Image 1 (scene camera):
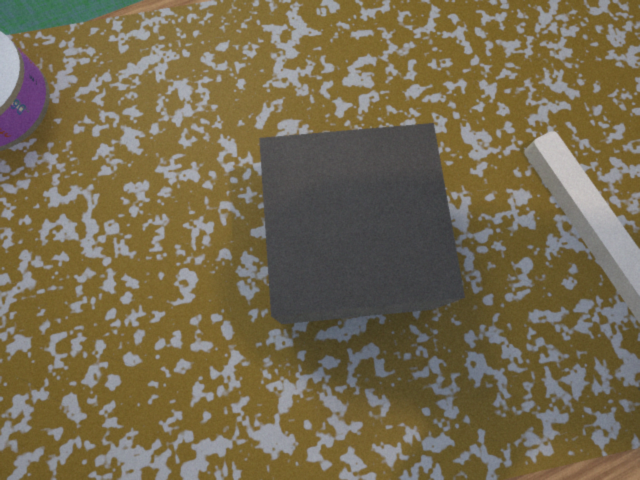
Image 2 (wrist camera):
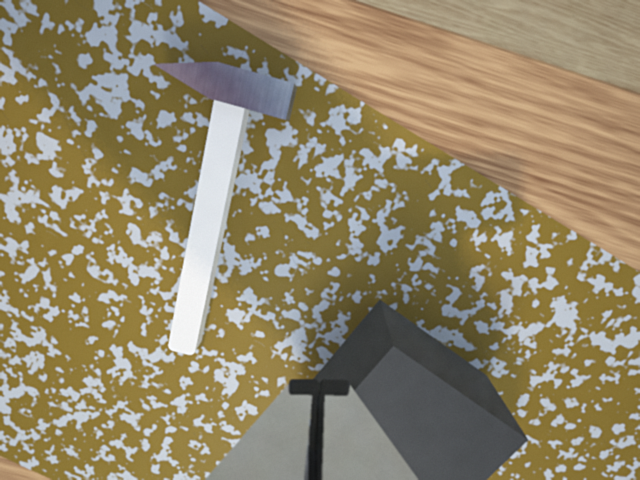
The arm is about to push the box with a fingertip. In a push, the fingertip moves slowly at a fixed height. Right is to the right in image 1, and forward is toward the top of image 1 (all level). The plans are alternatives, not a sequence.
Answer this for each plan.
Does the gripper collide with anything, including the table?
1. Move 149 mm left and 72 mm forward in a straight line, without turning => No.
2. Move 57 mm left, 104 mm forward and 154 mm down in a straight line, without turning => Yes.
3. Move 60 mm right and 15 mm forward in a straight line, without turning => No.
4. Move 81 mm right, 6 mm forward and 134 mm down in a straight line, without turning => No.
